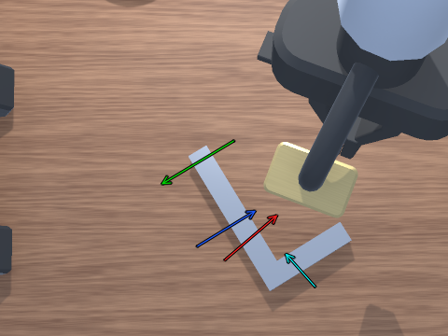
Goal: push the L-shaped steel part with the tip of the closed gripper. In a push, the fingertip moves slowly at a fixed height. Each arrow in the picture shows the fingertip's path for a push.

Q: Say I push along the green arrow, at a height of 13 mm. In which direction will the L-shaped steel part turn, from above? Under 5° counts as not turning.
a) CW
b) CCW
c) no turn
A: b

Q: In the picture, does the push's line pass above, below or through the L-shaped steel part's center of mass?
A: Above it

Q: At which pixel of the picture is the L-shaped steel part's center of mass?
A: (262, 228)

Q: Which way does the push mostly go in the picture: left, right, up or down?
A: left

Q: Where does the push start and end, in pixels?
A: From (233, 140) to (162, 183)
